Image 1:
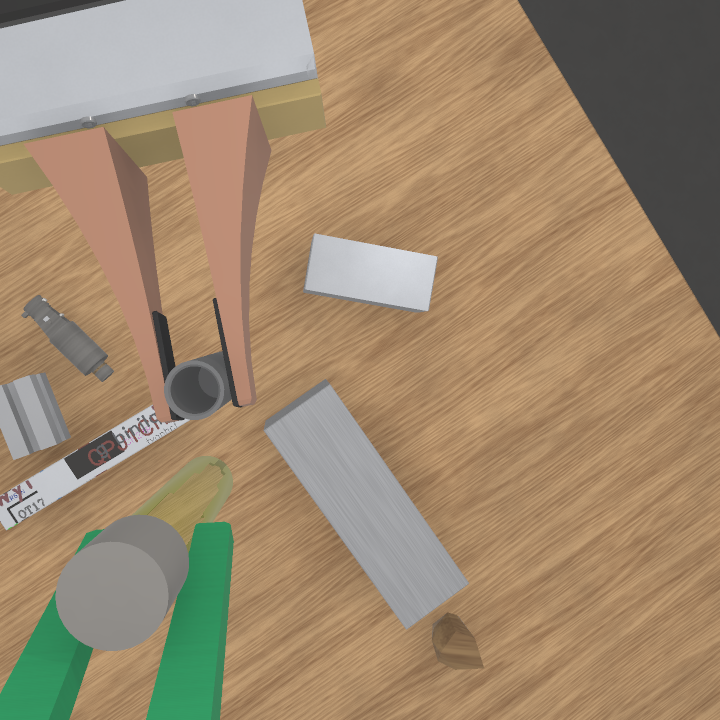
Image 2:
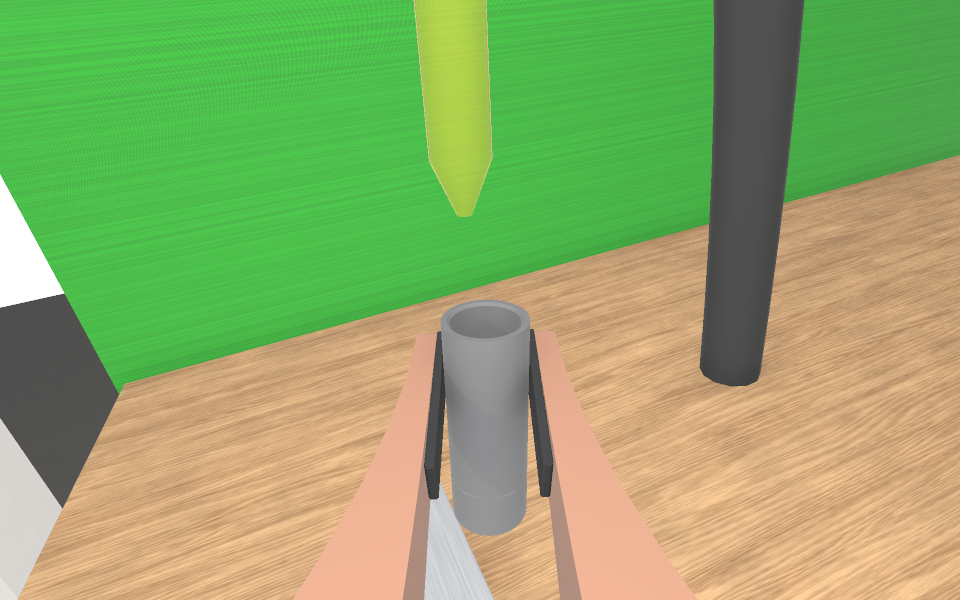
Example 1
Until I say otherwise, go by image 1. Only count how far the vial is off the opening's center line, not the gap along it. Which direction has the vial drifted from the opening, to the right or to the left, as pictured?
It has drifted to the right.
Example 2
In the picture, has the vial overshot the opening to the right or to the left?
It has overshot to the right.
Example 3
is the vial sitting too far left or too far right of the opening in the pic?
too far right
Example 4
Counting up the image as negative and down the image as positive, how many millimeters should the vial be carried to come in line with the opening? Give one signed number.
-21.6 mm
